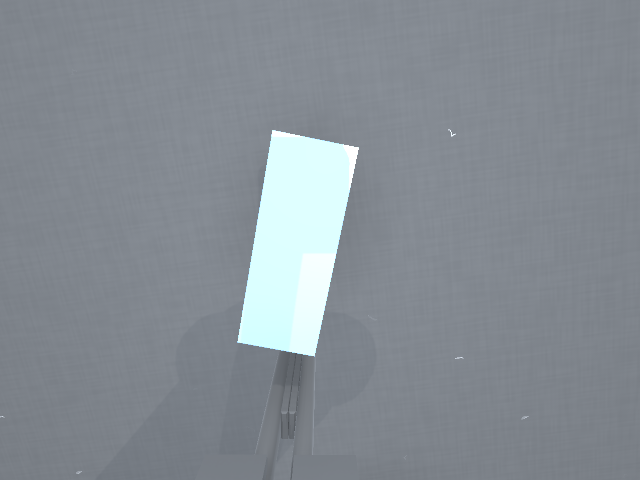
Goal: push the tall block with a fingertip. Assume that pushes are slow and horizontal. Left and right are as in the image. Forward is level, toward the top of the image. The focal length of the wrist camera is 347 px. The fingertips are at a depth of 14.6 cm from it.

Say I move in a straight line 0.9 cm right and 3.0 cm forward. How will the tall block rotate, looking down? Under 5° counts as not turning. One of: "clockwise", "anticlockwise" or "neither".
anticlockwise
